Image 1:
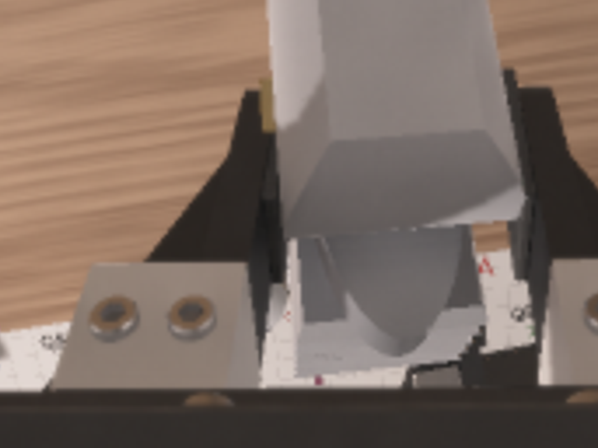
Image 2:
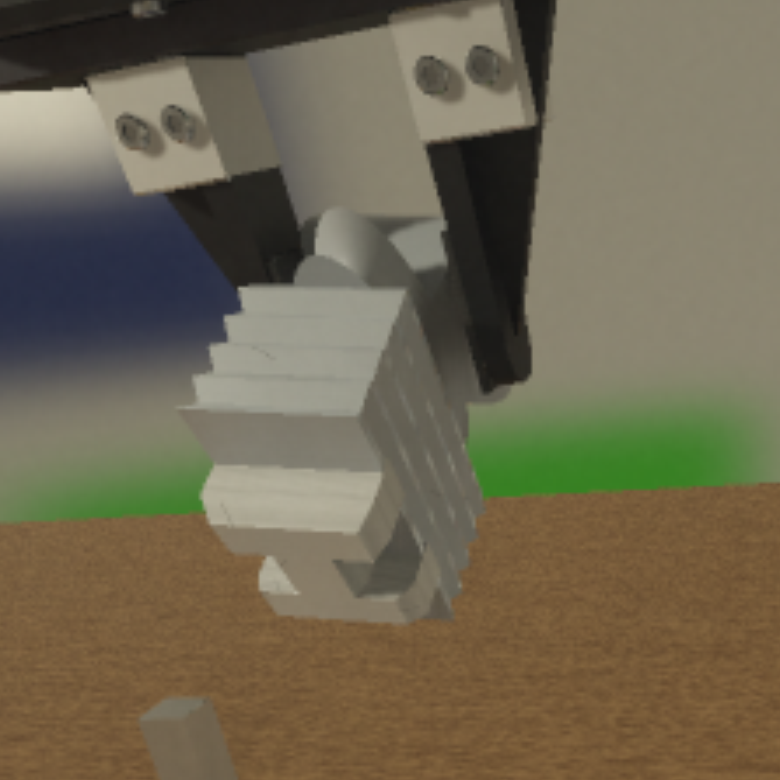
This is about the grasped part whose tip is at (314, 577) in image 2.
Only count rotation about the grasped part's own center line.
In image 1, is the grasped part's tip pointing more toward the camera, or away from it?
Away
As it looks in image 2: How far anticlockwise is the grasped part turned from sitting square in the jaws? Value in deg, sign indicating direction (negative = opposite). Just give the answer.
-6.7
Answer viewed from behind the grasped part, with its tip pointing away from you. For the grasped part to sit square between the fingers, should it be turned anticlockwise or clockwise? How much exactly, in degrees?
Clockwise, 6.7°
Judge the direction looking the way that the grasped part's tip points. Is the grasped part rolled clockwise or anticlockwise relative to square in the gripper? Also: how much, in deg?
Anticlockwise, 6.7°
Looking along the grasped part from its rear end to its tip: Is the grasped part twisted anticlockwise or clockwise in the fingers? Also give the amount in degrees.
Anticlockwise, 6.7°
